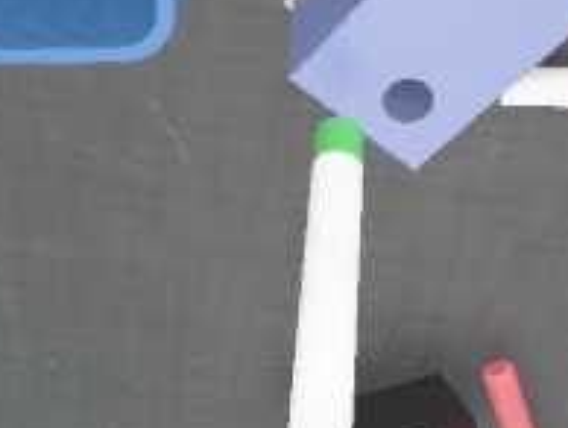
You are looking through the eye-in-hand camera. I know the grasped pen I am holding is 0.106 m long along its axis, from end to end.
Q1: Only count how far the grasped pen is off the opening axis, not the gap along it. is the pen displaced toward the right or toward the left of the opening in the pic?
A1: toward the left

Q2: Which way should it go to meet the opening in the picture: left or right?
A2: Right

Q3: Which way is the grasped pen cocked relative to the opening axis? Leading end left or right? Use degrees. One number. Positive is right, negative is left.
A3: 4

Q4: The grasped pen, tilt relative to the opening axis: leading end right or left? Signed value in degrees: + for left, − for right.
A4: -4

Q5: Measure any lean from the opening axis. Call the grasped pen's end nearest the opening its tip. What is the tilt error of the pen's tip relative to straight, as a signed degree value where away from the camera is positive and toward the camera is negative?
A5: -8°

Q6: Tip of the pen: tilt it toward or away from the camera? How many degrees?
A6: Away, 8°

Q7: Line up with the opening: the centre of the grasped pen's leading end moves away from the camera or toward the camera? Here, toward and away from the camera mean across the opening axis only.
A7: Away
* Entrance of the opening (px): (408, 101)
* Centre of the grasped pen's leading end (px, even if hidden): (339, 131)
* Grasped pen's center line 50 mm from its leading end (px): (325, 347)
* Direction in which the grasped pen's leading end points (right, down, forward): [0.05, -0.74, 0.67]
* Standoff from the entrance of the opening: 11.5 mm
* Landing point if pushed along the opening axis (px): (339, 99)
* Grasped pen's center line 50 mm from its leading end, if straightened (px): (343, 316)
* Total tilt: 9°
